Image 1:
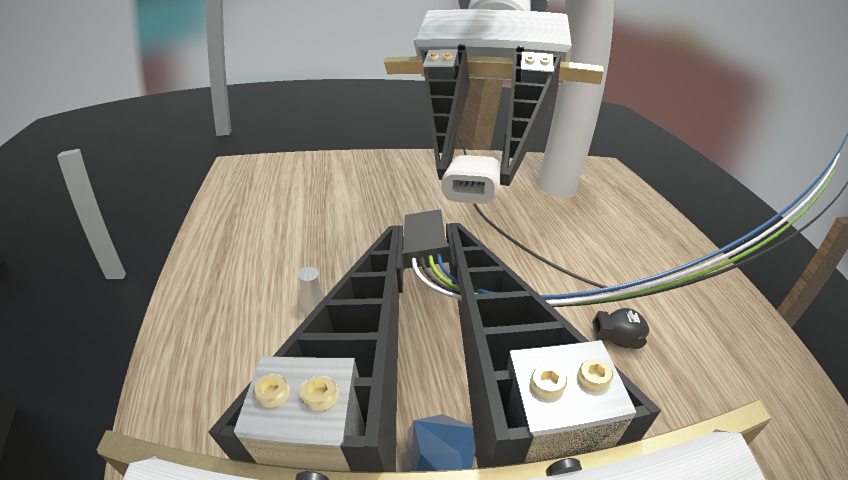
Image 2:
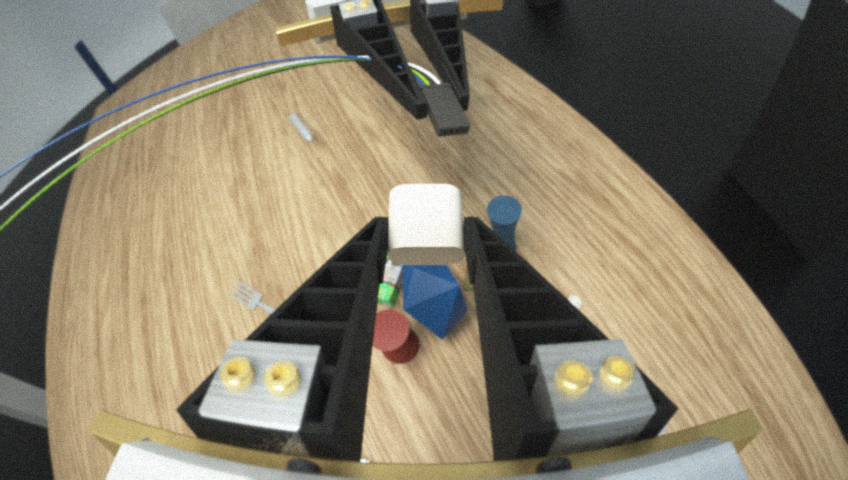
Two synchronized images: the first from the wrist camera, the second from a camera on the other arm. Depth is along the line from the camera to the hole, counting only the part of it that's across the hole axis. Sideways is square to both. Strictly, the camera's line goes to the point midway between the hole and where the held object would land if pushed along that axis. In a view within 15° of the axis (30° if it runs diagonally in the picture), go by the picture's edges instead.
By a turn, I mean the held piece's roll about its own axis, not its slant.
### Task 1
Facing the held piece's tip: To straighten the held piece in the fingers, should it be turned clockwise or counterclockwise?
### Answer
counterclockwise
